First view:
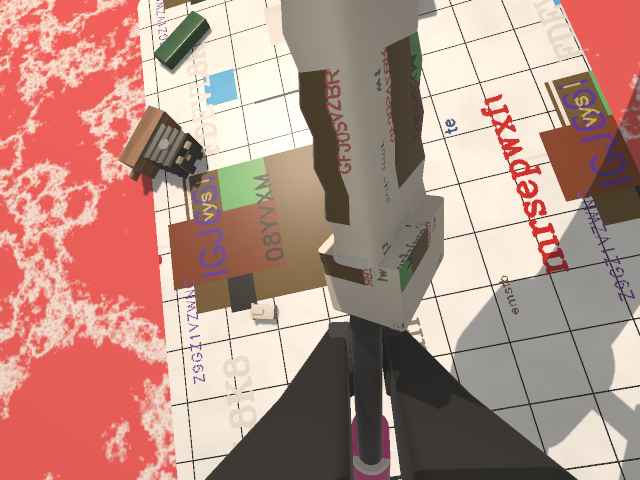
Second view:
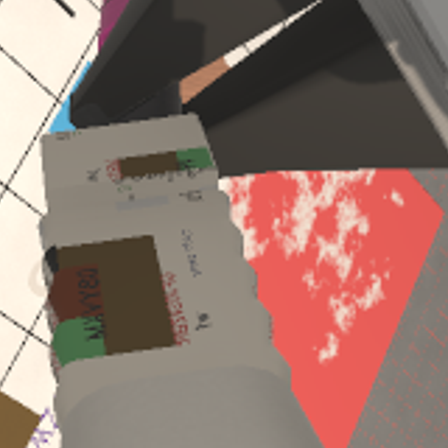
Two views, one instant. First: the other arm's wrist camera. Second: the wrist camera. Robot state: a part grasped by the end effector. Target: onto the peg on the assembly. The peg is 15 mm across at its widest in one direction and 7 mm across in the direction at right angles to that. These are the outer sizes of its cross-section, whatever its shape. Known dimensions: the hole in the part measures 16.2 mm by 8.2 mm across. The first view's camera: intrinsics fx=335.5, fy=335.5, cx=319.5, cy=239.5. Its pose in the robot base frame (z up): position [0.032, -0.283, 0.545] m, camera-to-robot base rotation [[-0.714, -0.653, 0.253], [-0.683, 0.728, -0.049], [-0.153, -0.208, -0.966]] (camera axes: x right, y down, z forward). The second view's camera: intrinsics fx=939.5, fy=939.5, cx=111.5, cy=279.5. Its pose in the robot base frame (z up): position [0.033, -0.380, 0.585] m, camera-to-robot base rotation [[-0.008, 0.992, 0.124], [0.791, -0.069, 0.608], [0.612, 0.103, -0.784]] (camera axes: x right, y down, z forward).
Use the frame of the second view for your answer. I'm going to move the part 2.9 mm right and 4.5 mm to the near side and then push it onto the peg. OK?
Not yet. That move goes the wrong way. Swing the part's tail end 7.8° left, pivoting on its leading end. Roll it 26.4° counterclockwise, as seen from its tail end. Move the part 2.9 mm right and 4.5 mm to the far side. Then slide it straight on.
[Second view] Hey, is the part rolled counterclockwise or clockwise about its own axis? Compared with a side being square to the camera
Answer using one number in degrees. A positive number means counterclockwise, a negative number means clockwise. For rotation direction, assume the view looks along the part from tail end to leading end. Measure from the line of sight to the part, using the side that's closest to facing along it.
-5.5
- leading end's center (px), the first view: (390, 281)
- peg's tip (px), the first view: (365, 309)
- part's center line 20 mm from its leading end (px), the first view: (381, 198)
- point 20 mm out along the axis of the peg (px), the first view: (363, 232)
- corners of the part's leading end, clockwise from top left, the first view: (380, 242), (445, 255), (404, 334), (330, 309)
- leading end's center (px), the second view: (123, 167)
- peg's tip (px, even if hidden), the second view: (141, 166)
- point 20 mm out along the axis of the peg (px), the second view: (141, 237)
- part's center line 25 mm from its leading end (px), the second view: (145, 269)
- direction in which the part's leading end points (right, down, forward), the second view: [-0.11, -0.63, 0.77]
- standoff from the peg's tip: 8.1 mm
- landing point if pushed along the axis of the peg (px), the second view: (124, 141)
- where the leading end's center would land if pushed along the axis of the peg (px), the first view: (390, 310)
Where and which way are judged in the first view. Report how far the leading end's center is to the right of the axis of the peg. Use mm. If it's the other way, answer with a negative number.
5.4
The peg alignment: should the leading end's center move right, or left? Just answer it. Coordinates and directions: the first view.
left
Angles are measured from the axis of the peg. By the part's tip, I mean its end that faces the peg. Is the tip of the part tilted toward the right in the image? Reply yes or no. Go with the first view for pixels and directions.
yes
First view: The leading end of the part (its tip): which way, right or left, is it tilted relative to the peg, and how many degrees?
Right, 5.5°
